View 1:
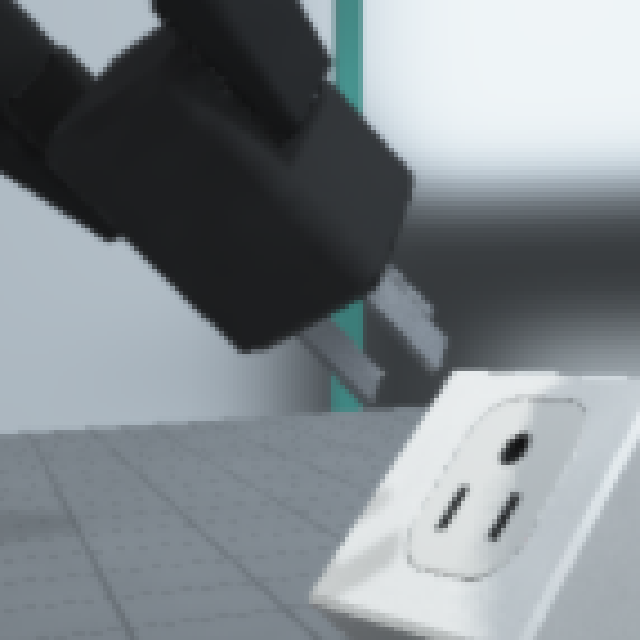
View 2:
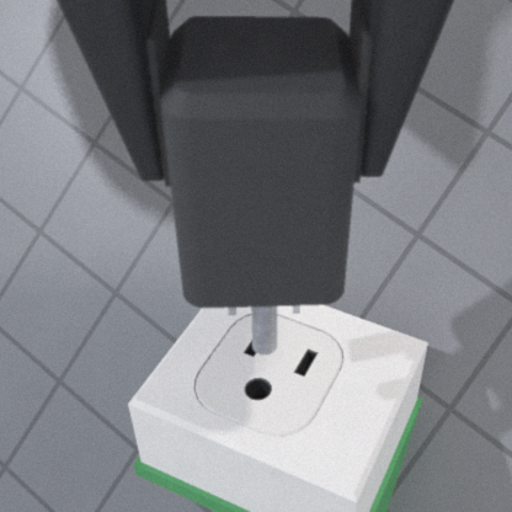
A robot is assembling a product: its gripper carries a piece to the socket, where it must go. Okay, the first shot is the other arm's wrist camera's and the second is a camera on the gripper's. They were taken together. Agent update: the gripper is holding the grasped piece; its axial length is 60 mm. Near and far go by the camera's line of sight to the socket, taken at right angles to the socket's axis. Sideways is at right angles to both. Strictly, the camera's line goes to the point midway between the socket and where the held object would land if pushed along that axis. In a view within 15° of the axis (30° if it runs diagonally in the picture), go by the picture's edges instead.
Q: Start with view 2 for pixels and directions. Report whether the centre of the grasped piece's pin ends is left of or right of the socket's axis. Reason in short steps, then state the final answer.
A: Tip at (264, 323), socket at (270, 369)
Gap along the axis ≈ 22.9 mm
Pushed straight in, it lands at (266, 393)
Its miss has a component of 4.9 px left
Scale that way ≈ 4.56 px/mm
Offset = 4.9 / 4.56 = 1.1 mm
Answer: left

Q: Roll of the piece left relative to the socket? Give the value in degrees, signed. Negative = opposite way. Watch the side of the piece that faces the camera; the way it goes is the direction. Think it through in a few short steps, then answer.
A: Across its tip, its midline runs from (228, 324) to (300, 322)
Matched to the socket, that would run from (232, 311) to (296, 335)
So it's rolled about 28° right
Answer: -28

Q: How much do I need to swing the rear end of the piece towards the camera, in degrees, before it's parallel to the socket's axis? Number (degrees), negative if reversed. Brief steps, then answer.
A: Tip at (264, 323)
50 mm back along its center line: (262, 110)
If it were straight, that would be at (259, 109)
The difference has a component of 0.8 px towards the camera
At about 3.61 px/mm, that's 0.8 / 3.61 = 0.2 mm
Its rear end leans asin(0.2 / 50) = 0° that way
Answer: 0

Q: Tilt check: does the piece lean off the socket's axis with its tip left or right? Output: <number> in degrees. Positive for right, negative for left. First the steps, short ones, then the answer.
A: Tip at (264, 323)
50 mm back along its center line: (262, 110)
If it were straight, that would be at (259, 109)
The difference has a component of 2.7 px right
At about 6.52 px/mm, that's 2.7 / 6.52 = 0.4 mm
Its rear end leans asin(0.4 / 50) = 0° that way
Answer: 0

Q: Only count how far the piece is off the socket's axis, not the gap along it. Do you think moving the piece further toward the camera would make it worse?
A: Yes

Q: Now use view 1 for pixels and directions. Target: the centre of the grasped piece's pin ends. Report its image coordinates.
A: (414, 349)

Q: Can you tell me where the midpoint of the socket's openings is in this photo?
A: (495, 482)

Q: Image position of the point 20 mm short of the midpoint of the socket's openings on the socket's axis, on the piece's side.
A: (412, 396)

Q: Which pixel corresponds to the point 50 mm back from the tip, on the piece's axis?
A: (187, 111)

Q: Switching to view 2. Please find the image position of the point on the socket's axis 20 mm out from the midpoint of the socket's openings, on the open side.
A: (269, 309)

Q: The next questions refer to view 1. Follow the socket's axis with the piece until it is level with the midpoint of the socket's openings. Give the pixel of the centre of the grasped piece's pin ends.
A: (507, 446)

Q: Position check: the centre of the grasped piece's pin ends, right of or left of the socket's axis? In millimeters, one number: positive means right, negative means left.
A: 4.8

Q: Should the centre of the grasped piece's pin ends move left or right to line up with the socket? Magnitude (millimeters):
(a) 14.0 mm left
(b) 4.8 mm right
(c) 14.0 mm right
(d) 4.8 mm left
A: d
